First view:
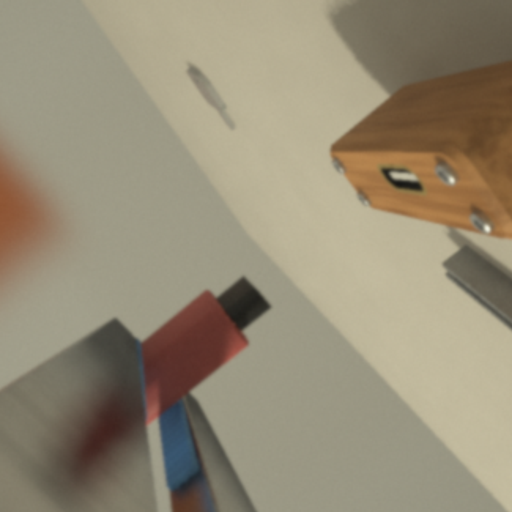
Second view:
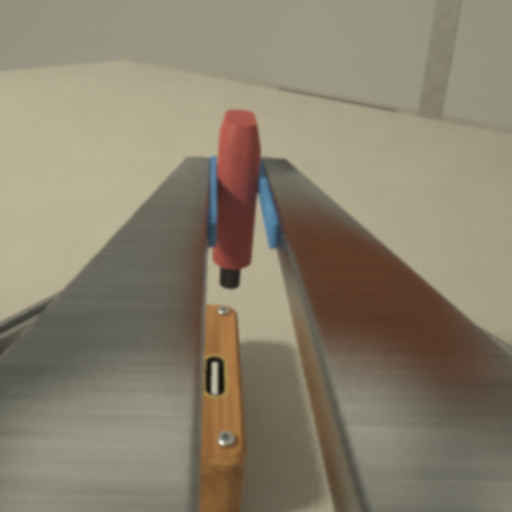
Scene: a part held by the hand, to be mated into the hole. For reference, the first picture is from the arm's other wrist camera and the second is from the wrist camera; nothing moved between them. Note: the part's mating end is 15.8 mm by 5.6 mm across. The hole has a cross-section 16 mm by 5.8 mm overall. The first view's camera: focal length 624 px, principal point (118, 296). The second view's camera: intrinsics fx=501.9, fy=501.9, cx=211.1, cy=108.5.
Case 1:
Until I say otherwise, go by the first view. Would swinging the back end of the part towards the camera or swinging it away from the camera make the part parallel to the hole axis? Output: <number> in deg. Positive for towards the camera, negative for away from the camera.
0

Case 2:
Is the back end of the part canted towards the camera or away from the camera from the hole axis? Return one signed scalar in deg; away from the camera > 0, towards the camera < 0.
0

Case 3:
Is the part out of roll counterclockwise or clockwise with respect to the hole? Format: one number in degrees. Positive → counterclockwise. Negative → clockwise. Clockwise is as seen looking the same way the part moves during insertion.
0

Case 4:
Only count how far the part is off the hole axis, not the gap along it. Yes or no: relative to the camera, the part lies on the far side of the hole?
No
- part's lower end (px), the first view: (257, 290)
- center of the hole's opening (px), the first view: (401, 179)
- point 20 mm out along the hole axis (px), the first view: (321, 242)
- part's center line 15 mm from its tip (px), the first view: (200, 336)
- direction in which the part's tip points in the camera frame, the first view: [0.76, -0.64, -0.15]
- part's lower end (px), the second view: (229, 273)
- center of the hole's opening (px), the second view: (215, 375)
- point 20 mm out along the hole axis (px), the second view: (219, 317)
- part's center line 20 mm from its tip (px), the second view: (234, 207)
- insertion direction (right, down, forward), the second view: [-0.07, 0.97, 0.23]
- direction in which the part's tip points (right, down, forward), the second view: [-0.06, 0.97, 0.23]
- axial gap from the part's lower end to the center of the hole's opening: 36 mm
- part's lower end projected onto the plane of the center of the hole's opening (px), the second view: (220, 383)
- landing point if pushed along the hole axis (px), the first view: (404, 173)

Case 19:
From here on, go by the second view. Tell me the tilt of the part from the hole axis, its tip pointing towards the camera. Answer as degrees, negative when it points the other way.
0

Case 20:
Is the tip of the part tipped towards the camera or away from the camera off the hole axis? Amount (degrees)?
0°
